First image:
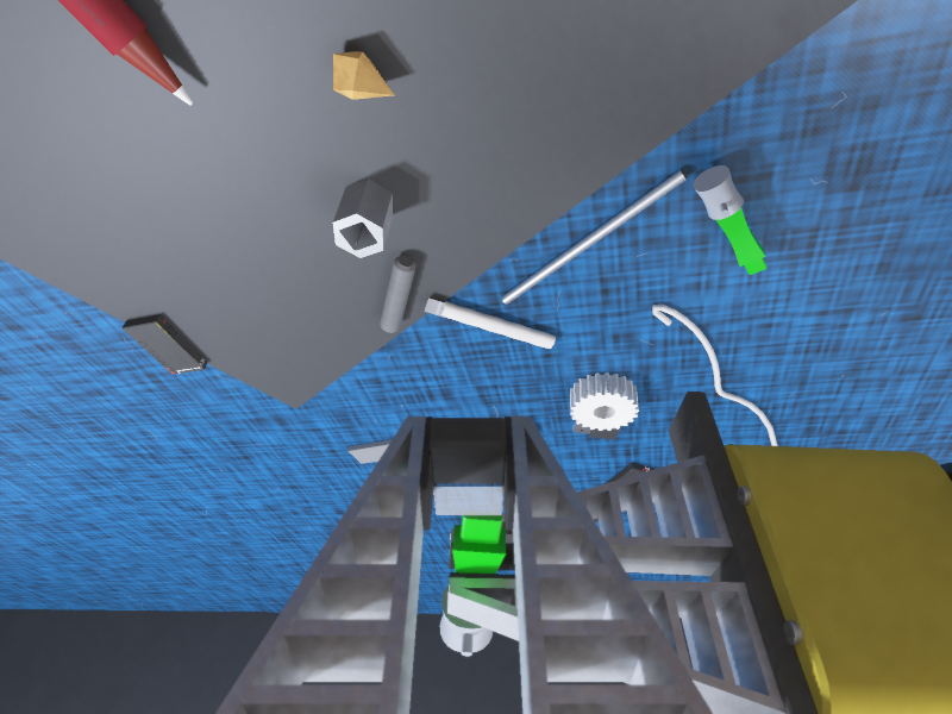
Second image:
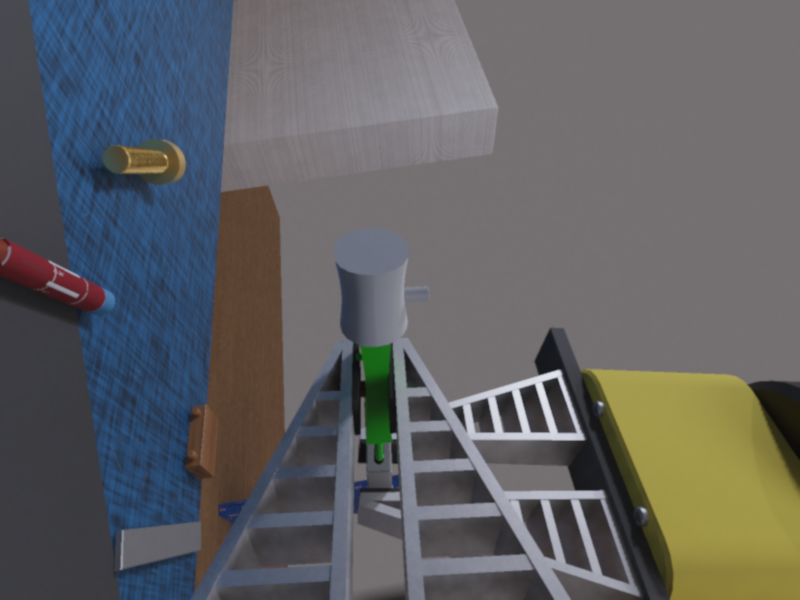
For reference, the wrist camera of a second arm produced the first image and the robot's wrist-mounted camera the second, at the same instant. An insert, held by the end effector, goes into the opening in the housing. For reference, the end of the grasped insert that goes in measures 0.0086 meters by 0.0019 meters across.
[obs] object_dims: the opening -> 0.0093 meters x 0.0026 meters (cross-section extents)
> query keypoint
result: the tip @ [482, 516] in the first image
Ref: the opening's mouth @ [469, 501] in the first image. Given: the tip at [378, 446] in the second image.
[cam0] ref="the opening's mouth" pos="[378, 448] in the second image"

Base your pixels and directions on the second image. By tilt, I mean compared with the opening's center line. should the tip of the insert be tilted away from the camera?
yes
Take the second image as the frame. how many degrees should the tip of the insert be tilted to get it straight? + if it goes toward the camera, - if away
-3.9°
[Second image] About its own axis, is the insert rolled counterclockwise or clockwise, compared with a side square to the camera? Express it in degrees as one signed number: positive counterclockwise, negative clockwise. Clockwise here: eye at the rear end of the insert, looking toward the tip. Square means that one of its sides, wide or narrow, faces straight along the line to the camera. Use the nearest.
1.7
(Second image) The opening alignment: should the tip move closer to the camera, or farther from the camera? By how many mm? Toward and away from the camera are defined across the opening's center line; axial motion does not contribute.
2.9 mm farther
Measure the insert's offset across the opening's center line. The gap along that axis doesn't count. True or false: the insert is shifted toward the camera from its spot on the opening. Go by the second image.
True
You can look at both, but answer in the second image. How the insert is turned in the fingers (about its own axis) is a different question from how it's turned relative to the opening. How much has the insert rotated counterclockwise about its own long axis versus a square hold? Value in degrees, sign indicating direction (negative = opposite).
2.4
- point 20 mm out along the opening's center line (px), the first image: [469, 547]
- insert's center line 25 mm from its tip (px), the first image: [475, 569]
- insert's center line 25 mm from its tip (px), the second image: [376, 382]
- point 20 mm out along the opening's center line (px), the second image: [376, 405]
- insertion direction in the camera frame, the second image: [0.00, 0.72, 0.69]
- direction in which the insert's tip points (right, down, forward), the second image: [0.00, 0.77, 0.64]
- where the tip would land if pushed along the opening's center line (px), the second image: [379, 458]
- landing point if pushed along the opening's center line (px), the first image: [483, 502]
